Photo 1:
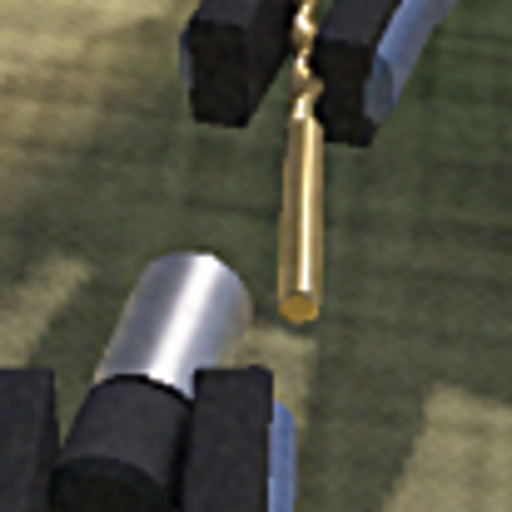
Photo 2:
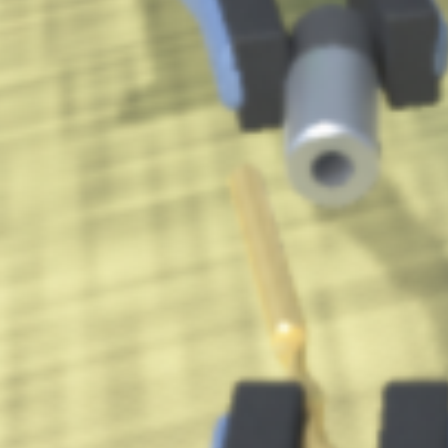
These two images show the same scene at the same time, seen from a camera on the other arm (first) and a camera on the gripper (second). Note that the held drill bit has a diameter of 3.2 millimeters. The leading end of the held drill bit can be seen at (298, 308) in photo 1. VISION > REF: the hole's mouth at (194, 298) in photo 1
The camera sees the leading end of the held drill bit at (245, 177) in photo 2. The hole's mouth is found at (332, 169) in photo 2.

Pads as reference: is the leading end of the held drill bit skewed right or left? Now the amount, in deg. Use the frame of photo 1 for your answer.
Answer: Right, 16°

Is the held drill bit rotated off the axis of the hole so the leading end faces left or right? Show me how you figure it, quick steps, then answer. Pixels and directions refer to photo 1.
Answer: Leading end at (298, 308)
30 mm back along its center line: (305, 96)
If it were straight, that would be at (371, 98)
The difference has a component of 61.9 px left
At about 11.48 px/mm, that's 61.9 / 11.48 = 5.4 mm
Its back end leans asin(5.4 / 30) = 10° that way, so its leading end points right
Answer: Right

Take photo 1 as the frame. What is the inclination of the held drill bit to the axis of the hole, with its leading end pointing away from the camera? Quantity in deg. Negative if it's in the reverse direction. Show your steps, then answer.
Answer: Leading end at (298, 308)
30 mm back along its center line: (305, 96)
If it were straight, that would be at (371, 98)
The difference has a component of 17.4 px away from the camera
At about 9.38 px/mm, that's 17.4 / 9.38 = 1.9 mm
Its back end leans asin(1.9 / 30) = 4° that way, so its leading end points toward the camera
Answer: -4

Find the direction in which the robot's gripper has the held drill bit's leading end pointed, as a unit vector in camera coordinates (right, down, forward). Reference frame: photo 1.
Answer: [0.01, 0.50, -0.87]

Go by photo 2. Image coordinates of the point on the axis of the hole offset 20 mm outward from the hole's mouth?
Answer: (331, 303)

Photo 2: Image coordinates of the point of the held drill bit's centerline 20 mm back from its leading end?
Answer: (281, 308)

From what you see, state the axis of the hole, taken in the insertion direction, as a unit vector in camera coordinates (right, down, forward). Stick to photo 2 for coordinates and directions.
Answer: [-0.08, -0.49, 0.87]

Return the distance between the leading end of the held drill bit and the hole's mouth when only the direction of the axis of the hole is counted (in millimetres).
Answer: 0.4 mm

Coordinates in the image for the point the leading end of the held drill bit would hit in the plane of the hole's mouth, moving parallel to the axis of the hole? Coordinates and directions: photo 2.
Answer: (245, 175)

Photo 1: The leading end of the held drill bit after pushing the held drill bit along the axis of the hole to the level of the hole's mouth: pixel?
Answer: (297, 312)

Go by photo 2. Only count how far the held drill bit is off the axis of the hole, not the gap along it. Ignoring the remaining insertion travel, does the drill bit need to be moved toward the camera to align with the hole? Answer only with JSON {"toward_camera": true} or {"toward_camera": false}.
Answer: {"toward_camera": true}

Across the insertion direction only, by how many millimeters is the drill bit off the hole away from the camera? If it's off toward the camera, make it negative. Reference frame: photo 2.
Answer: +0.9 mm
